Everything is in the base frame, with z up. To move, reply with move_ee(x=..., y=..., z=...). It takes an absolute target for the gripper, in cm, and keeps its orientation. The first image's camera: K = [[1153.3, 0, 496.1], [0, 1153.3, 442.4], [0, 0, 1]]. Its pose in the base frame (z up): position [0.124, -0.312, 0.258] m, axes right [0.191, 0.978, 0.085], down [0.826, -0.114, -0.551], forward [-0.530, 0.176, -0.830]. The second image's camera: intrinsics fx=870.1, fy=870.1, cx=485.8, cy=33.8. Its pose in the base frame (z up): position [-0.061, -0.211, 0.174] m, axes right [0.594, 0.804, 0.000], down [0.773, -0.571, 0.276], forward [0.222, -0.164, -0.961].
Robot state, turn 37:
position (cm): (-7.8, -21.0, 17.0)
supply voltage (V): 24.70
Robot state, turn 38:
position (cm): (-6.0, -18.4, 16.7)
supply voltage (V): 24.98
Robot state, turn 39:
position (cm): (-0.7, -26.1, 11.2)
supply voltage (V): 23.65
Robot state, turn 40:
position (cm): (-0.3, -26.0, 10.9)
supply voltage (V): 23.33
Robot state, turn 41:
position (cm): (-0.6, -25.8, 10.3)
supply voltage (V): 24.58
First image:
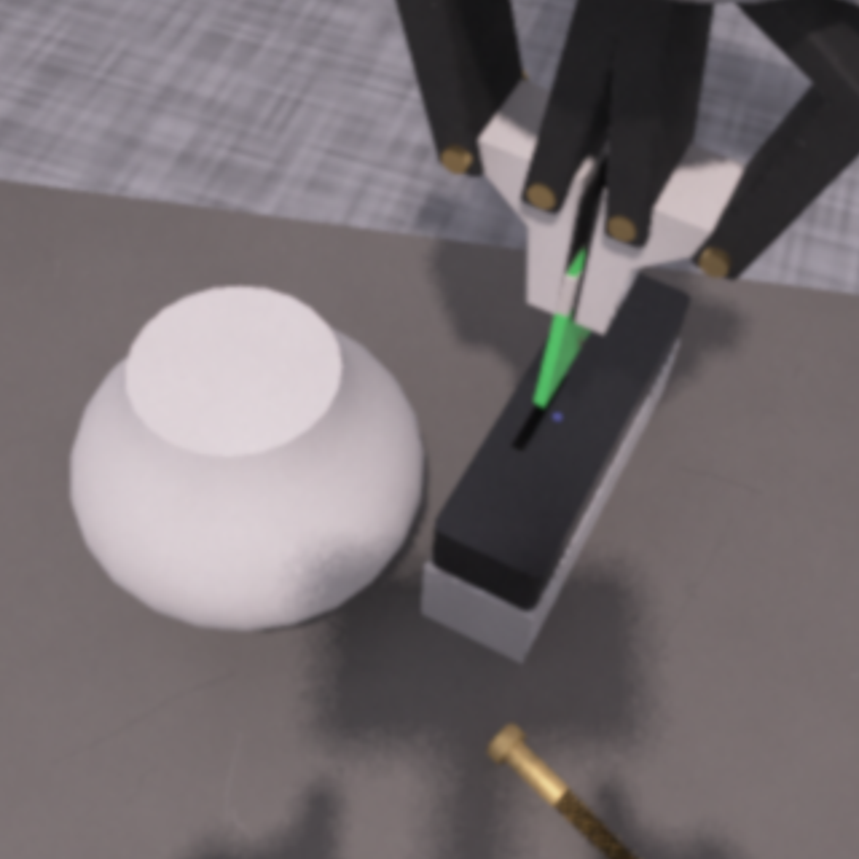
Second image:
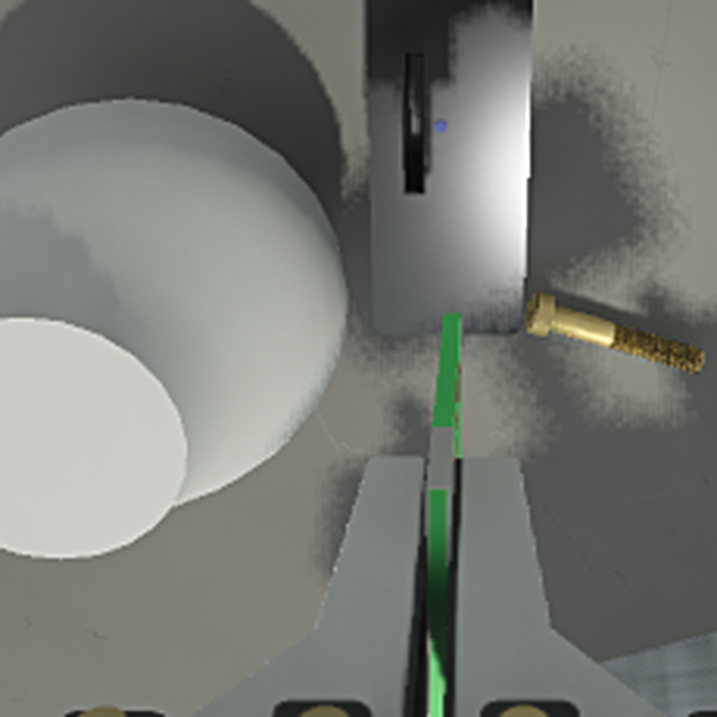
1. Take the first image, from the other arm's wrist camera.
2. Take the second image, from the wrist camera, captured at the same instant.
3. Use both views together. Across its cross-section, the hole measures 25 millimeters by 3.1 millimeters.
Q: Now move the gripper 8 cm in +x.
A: move_ee(x=7.4, y=-25.8, z=10.3)
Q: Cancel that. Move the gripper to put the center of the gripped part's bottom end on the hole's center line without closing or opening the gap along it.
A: move_ee(x=-2.6, y=-25.3, z=10.3)
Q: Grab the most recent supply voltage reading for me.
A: 24.58 V
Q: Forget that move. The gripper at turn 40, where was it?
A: (-0.3, -26.0, 10.9)
